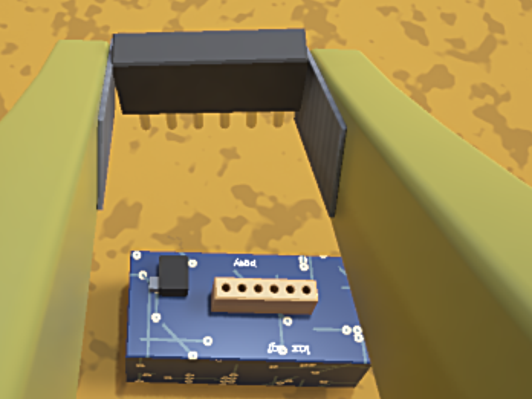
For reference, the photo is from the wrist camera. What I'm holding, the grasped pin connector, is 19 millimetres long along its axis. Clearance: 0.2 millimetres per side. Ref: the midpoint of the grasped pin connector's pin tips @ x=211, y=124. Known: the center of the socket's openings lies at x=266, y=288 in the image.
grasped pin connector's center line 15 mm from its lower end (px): x=209, y=64
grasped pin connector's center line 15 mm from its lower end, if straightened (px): x=222, y=53
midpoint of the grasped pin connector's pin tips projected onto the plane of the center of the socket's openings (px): x=180, y=330
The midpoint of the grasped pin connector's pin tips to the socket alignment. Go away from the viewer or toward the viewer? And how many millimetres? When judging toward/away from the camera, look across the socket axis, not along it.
away, 14.2 mm
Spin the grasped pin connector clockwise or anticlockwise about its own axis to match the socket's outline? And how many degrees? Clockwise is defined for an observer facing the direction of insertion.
0.0°
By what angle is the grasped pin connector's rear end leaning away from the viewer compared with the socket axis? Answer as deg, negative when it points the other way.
-7.6
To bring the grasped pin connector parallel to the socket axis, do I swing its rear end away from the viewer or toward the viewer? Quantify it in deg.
away, 7.6°
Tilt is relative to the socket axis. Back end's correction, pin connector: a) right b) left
a
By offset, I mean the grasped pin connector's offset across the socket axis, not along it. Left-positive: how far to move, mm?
-15.2 mm
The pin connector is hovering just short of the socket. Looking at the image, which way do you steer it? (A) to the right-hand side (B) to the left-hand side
A
